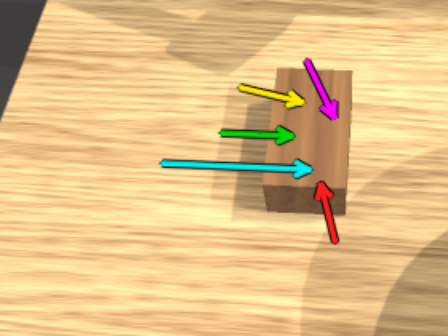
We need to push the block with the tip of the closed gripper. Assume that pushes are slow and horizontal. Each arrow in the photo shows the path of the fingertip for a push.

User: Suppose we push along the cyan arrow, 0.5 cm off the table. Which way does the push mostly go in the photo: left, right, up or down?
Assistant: right

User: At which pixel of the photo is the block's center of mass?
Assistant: (310, 140)

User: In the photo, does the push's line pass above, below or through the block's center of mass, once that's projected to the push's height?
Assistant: Below it

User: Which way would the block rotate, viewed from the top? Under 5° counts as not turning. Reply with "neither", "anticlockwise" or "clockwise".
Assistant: anticlockwise
